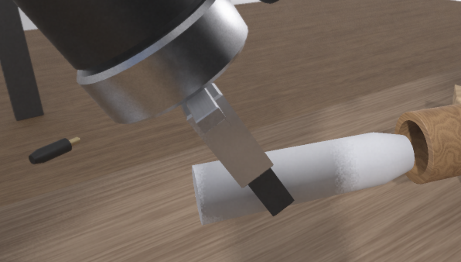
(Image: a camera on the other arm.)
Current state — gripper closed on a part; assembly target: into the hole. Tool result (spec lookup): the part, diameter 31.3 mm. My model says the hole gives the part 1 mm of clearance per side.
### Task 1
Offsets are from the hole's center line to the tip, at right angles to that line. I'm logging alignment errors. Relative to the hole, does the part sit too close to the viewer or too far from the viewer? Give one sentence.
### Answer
It sits too far from the viewer.

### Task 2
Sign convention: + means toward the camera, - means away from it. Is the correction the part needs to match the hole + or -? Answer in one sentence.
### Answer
The correction is +.

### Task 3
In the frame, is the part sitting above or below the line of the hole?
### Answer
Below

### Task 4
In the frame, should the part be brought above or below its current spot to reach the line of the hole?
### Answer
Above

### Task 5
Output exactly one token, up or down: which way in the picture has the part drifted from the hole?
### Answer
down
